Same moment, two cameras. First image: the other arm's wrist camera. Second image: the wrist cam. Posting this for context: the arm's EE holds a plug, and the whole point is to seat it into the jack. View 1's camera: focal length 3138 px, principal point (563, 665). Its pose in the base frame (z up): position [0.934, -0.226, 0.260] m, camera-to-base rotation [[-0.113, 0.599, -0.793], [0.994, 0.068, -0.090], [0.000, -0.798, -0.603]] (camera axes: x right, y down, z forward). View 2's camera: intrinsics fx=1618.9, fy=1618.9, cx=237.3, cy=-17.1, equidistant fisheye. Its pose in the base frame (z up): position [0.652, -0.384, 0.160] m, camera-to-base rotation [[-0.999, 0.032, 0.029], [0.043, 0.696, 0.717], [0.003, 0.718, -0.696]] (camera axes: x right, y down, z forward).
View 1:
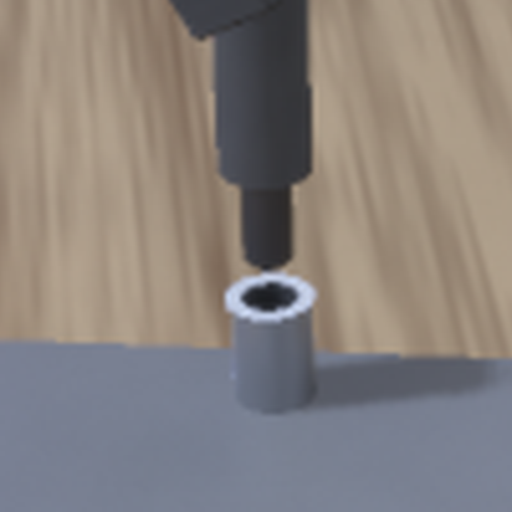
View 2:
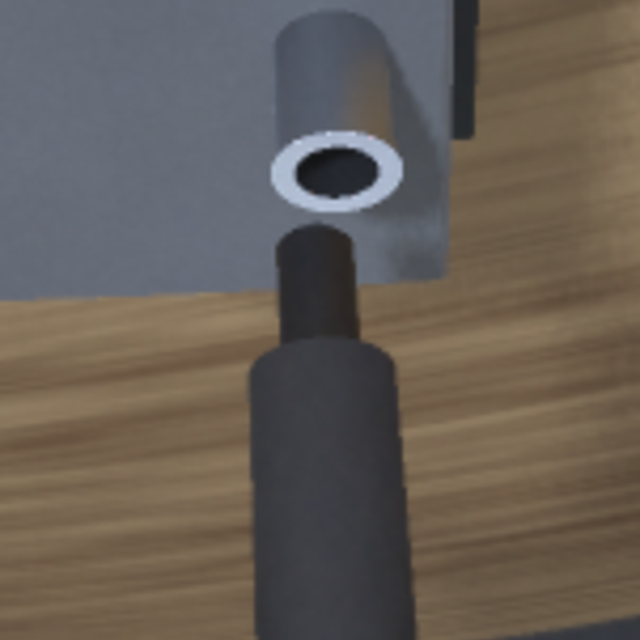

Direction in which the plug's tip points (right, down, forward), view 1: [-0.02, 0.81, 0.59]
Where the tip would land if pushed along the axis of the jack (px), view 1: (271, 306)
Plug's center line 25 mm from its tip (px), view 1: (260, 42)
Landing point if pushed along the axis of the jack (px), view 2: (311, 177)
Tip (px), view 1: (268, 261)
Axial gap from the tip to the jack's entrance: 5 mm
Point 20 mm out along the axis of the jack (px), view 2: (348, 414)
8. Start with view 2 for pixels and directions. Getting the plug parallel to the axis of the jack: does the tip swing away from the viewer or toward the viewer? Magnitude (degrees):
Away, 1.3°
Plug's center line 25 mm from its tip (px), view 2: (332, 566)
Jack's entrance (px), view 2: (336, 172)
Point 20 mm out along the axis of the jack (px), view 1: (258, 128)
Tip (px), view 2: (314, 238)
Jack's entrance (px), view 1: (269, 297)
